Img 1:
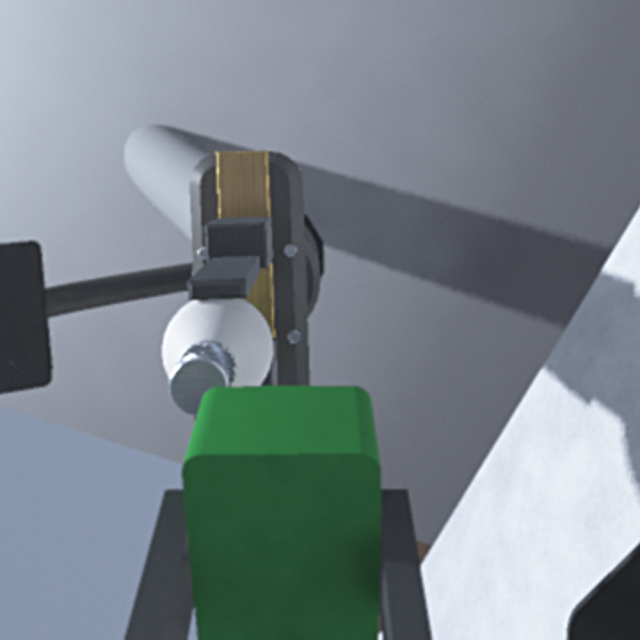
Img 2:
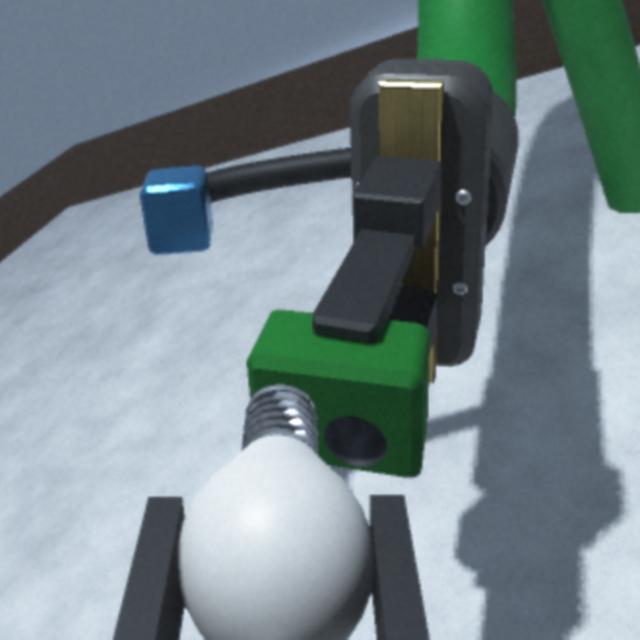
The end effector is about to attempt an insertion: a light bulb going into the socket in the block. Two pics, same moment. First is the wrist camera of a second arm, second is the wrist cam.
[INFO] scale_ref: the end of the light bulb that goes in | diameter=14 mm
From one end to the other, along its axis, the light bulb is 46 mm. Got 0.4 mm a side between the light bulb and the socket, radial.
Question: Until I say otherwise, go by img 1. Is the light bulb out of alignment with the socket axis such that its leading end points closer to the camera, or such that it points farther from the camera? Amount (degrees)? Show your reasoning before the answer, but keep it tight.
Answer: Leading end at (198, 387)
30 mm back along its center line: (217, 350)
If it were straight, that would be at (218, 324)
The difference has a component of 24.2 px farther from the camera
At about 3.32 px/mm, that's 24.2 / 3.32 = 7.3 mm
Its rear end leans asin(7.3 / 30) = 14° that way, so its leading end points closer to the camera
=> 14° closer

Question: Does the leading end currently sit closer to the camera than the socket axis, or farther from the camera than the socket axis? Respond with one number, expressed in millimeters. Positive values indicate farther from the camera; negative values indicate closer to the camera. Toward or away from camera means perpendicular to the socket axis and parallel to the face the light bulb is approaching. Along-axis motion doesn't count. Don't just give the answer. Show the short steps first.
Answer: Img 1: leading end at (198, 387), socket at (313, 494)
Img 2: leading end at (280, 412), socket at (354, 441)
Let g be the gap along the axis, d the offset away from img 1's camera, and s the offset to the right in img 1
s ≈ -26.8 mm
In img 1 it looks 21.4 mm out along the axis: 0.66 g - 0.74 d - 0.11 s = 21.4
In img 2 it looks -14.9 mm across the axis (right is positive): 0.93 d + 0.36 s = -14.9
Solving: g = 21.6 mm, d = -5.6 mm
=> -5.6
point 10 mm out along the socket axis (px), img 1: (313, 459)
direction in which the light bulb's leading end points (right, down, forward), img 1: [-0.01, 0.06, -1.00]
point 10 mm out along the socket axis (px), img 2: (347, 474)
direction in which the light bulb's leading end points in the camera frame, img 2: [0.04, -0.37, 0.93]
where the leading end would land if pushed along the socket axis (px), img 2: (306, 345)
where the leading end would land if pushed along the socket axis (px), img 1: (178, 451)

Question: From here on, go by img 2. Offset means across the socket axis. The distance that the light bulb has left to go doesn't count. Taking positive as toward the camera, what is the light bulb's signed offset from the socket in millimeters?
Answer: +21.9 mm
